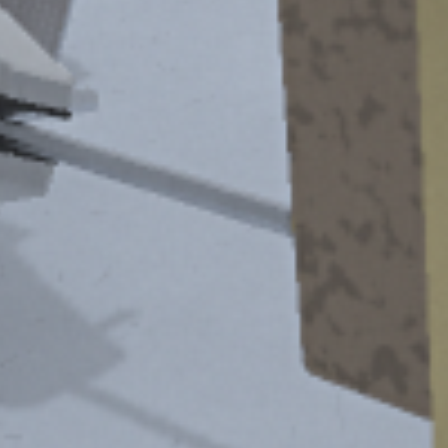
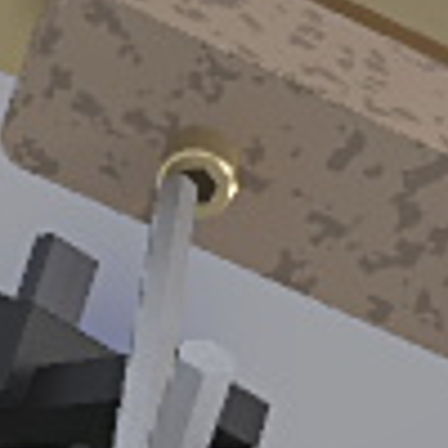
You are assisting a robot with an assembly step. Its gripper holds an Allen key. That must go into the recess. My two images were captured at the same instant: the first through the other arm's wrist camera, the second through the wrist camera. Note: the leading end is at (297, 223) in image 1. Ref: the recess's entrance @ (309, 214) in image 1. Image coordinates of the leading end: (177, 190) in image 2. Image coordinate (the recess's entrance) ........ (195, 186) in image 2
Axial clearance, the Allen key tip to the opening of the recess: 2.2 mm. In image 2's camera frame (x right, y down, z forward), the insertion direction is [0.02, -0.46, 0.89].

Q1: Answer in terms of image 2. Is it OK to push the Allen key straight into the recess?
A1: No. Twist the Allen key 9.3 degrees clockwise, as seen from its rear end. Shift the Allen key 1.7 mm right. Then push it straight in.
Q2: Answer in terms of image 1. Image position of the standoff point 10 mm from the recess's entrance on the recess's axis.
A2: (256, 198)
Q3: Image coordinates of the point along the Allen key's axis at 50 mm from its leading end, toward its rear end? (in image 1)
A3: (65, 149)
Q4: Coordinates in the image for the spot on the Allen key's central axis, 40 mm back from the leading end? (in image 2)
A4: (144, 400)
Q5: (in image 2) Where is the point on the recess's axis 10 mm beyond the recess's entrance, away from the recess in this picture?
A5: (188, 232)
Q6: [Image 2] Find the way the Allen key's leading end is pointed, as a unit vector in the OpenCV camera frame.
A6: [0.02, -0.46, 0.89]
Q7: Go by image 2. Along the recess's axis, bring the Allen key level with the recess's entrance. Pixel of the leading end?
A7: (178, 181)
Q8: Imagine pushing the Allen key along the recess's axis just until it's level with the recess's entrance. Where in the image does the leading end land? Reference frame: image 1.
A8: (308, 227)
